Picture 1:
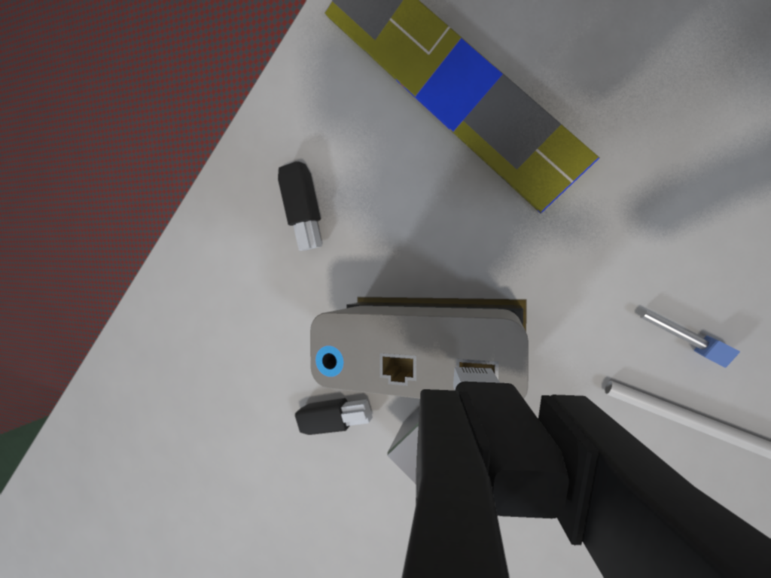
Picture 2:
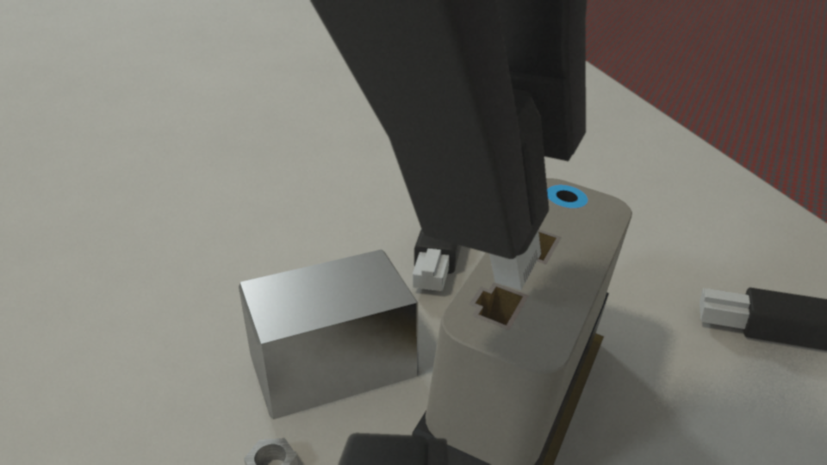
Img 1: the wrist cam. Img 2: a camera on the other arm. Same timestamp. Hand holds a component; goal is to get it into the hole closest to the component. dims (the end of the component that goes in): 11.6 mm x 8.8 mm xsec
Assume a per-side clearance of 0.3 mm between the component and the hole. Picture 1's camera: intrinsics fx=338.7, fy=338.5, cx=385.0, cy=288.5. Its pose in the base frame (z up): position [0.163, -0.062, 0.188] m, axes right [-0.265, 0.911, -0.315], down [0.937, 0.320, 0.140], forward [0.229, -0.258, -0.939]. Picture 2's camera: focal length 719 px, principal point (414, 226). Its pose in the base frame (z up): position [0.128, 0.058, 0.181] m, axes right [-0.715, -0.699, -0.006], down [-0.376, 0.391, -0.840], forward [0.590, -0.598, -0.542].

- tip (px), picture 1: (471, 376)
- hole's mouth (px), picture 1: (476, 373)
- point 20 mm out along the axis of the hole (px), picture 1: (472, 391)
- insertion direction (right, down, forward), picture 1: [0.32, -0.03, 0.95]
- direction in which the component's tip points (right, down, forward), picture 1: [0.02, -0.21, 0.98]
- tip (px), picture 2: (518, 268)
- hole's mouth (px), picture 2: (501, 305)
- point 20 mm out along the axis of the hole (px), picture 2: (515, 240)
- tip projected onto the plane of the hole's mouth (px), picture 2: (509, 306)
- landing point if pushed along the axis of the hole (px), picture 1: (474, 367)

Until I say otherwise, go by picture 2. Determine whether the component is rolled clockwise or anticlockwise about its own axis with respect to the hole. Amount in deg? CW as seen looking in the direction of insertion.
clockwise, 4 deg

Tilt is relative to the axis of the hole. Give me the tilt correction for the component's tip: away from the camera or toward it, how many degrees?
Toward the camera, 15°

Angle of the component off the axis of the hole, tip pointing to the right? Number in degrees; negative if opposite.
14

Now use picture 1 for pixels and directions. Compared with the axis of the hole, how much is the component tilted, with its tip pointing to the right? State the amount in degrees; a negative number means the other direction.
-19

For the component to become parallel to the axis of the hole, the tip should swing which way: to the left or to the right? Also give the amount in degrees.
right, 19 deg
